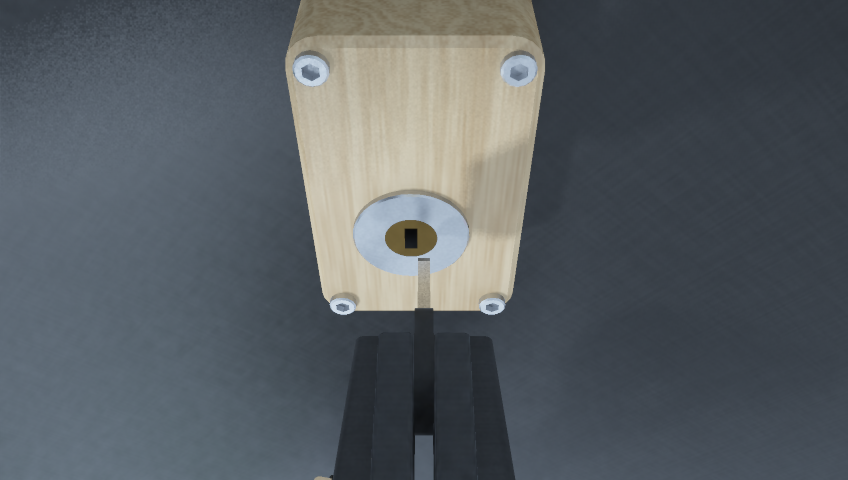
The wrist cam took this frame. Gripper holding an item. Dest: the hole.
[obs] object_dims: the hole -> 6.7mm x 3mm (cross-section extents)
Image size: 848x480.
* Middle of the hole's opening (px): (411, 238)
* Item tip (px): (424, 260)
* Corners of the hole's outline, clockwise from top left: (404, 228), (417, 228), (417, 248), (405, 248)
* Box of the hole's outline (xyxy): [404, 228, 417, 248]
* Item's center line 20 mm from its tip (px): (424, 331)
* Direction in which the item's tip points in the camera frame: [0.00, -0.72, 0.70]
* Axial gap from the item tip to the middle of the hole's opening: 0.69 cm
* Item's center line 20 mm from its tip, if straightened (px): (424, 331)
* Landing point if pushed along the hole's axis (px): (424, 239)
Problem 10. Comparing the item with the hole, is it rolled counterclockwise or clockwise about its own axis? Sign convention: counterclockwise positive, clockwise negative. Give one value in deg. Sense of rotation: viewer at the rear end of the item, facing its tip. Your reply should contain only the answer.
0.0
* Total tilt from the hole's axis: 0.0°
